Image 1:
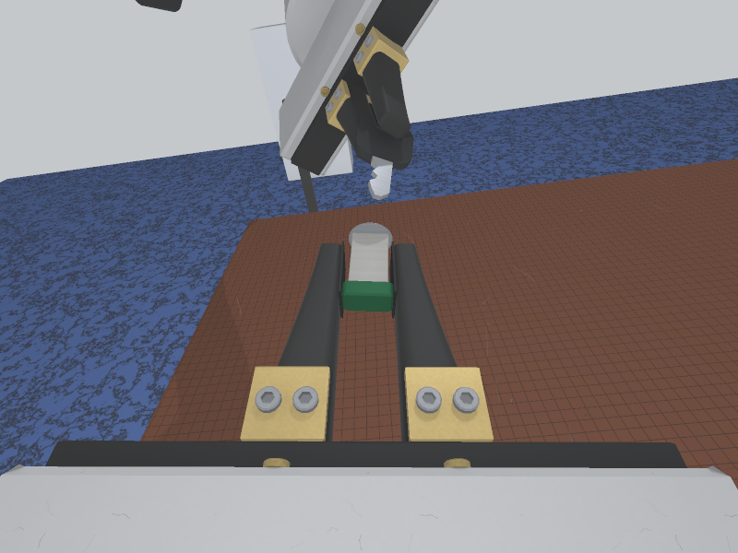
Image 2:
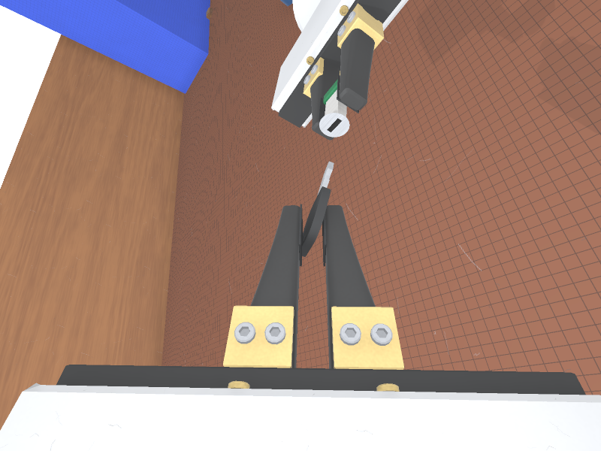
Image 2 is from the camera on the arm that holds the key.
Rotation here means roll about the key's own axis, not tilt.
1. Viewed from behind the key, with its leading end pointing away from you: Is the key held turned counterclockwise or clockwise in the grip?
Clockwise
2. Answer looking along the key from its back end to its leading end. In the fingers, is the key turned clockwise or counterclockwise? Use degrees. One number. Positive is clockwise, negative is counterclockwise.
15.7
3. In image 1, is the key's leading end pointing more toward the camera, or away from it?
Toward
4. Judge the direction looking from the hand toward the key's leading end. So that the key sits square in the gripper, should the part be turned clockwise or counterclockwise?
Counterclockwise
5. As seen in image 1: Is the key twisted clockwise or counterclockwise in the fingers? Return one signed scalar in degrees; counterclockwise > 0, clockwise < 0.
15.7
